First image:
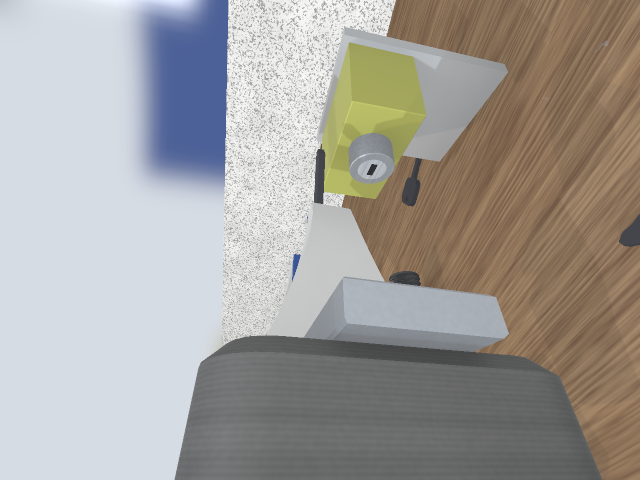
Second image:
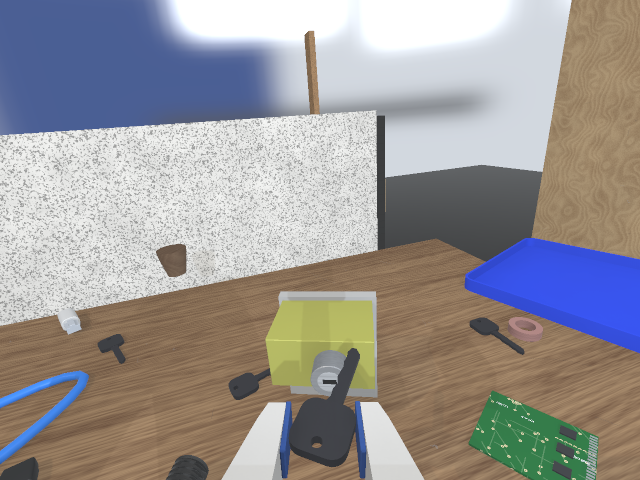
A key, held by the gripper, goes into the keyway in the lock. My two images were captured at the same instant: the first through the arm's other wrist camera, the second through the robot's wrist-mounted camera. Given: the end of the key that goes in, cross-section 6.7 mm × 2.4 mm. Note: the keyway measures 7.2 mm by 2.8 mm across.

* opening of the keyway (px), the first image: (372, 169)
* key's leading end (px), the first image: (320, 150)
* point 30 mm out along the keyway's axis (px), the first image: (377, 227)
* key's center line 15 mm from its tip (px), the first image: (318, 186)
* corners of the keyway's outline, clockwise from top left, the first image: (371, 163), (377, 164), (372, 175), (366, 174)
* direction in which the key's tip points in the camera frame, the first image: [0.04, -0.96, 0.27]
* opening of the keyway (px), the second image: (329, 382)
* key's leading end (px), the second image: (354, 350)
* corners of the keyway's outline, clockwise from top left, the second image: (322, 379), (336, 380), (336, 384), (322, 383)
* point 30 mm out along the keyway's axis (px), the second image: (323, 436)
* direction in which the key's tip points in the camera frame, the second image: [0.36, -0.36, 0.86]
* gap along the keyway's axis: 7.2 mm
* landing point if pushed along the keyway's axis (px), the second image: (354, 340)
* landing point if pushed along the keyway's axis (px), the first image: (320, 137)
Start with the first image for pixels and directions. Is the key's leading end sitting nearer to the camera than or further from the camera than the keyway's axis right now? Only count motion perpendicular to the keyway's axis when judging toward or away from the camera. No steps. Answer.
nearer
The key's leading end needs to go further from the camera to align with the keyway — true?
yes
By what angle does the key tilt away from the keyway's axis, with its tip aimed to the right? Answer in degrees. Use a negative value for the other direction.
3
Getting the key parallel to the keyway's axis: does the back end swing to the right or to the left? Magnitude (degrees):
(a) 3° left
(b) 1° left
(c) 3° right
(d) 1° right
c
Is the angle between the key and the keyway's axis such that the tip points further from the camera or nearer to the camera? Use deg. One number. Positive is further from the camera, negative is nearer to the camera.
-14
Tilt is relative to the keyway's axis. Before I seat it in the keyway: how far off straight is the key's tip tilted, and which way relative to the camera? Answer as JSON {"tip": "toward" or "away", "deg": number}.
{"tip": "toward", "deg": 14}
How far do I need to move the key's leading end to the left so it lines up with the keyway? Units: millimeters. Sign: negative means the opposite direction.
-20.8
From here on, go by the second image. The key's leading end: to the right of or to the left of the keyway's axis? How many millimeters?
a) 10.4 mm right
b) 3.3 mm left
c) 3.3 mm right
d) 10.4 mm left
a
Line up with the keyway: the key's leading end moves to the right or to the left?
left
